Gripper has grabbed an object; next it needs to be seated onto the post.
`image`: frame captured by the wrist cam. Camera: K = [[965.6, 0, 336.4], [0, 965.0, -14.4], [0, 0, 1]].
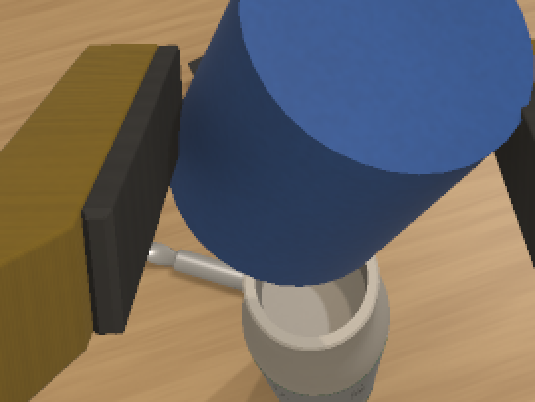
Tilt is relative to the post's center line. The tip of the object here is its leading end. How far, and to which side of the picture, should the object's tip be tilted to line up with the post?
19° to the right
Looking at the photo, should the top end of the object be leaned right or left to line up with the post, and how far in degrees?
Left, 19°
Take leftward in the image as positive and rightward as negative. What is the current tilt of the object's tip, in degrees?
19°
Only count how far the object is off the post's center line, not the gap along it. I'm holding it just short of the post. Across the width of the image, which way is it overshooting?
To the left.
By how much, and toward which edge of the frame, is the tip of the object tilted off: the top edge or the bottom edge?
6° toward the bottom edge
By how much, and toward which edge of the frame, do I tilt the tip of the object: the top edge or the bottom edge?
6° toward the top edge
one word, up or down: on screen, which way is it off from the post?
up
